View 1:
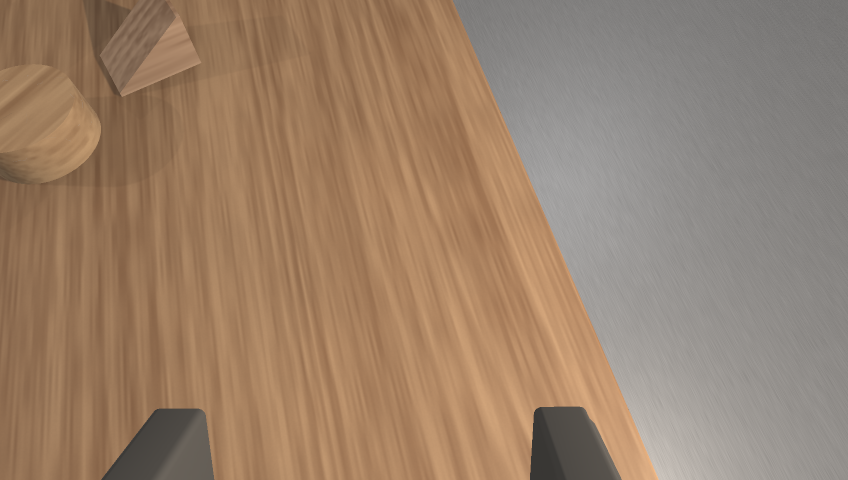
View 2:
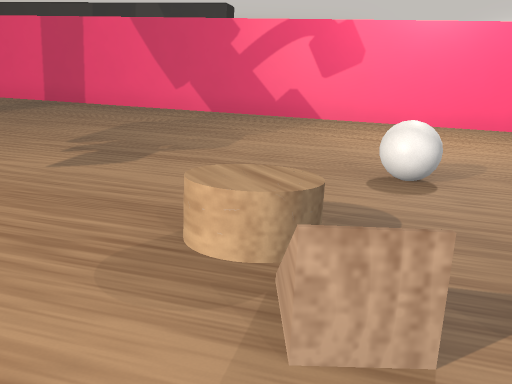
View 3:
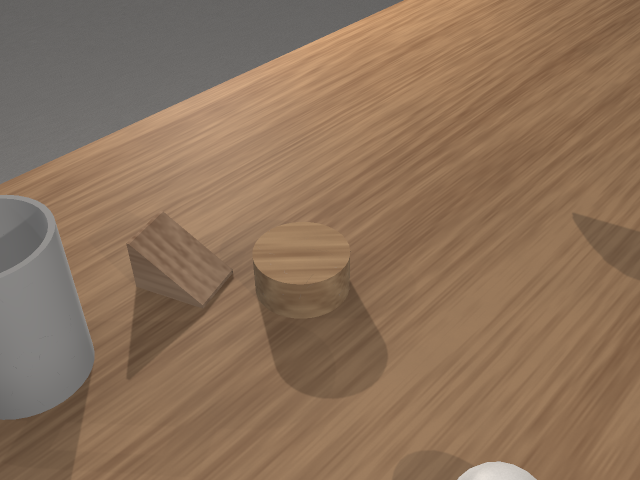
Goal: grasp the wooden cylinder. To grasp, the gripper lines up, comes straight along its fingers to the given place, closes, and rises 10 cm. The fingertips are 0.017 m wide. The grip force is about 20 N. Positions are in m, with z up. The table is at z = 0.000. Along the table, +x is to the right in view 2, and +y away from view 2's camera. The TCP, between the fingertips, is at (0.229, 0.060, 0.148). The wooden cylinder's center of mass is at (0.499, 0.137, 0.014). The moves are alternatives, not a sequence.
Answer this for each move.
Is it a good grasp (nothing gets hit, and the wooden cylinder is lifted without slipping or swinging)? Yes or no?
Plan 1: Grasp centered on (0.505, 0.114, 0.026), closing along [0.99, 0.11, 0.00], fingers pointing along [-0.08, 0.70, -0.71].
No
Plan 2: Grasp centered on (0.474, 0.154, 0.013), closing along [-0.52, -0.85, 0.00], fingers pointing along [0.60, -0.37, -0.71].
No
